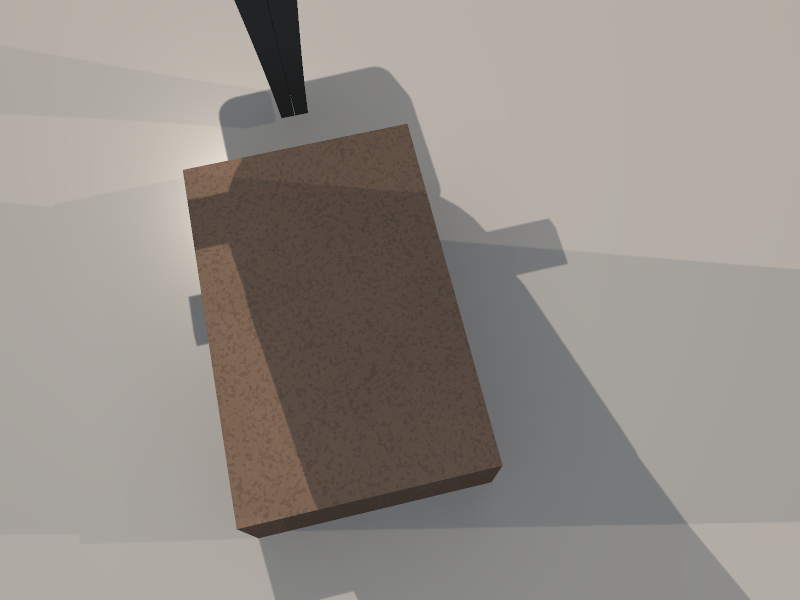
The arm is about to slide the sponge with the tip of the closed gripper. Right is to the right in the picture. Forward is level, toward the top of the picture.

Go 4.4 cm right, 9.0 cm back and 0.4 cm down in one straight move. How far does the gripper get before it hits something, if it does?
About 2.4 cm
